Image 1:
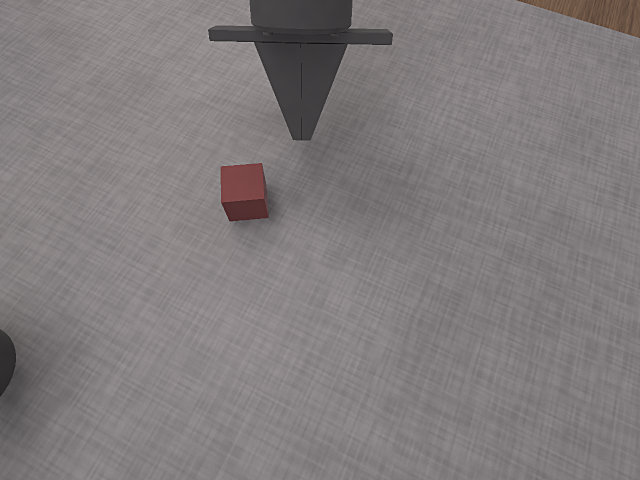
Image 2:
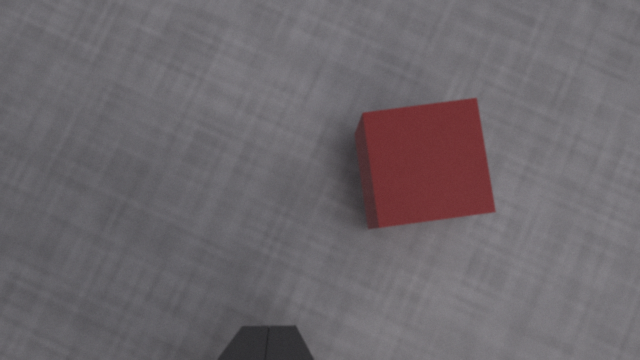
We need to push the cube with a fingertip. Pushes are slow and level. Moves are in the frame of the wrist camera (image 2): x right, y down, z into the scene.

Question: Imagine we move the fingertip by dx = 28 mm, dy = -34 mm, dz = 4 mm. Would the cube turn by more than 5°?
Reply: No.

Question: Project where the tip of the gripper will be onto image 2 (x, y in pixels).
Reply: (398, 193)

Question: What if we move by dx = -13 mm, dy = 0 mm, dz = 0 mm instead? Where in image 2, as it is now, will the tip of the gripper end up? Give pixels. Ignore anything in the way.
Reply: (210, 348)
